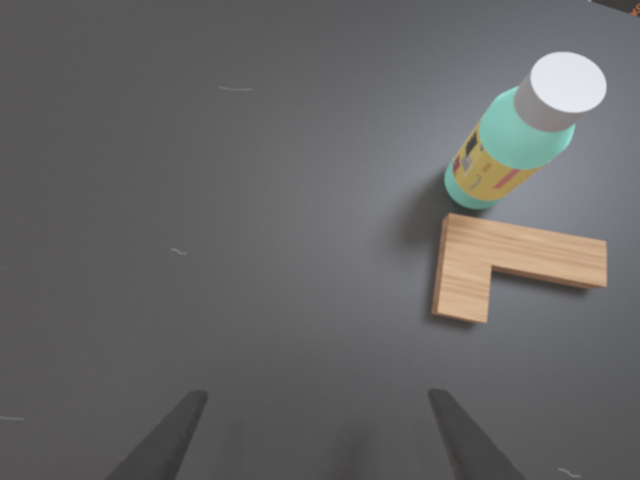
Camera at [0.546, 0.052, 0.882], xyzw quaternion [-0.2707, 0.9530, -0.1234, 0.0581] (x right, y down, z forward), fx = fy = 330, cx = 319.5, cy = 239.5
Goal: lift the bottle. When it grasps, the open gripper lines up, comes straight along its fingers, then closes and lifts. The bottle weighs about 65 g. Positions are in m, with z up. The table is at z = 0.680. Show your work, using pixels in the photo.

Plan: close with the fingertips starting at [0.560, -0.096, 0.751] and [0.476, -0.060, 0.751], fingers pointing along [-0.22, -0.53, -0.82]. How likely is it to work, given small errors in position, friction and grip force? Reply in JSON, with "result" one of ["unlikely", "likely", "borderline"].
Open fingertips: [471, 45] and [622, 186]
Their height above the table: 0.071 m
Way in: clear.
The fingers overlap it by 0.023 m from their tips.
Width at the pads: 0.030 m
Once gripped, the pads press on it about 25° from head-on.
Weight: about 65 g
Center of mass: [505, 148]
The pads can hold that.
Answer: {"result": "likely"}
